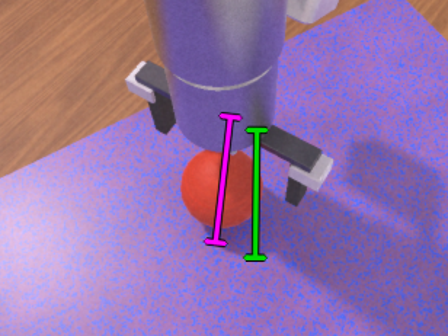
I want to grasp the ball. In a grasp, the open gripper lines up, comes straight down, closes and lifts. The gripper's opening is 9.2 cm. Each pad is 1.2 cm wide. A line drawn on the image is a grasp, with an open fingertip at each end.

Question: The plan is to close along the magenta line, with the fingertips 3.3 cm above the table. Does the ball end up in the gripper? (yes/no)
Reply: yes
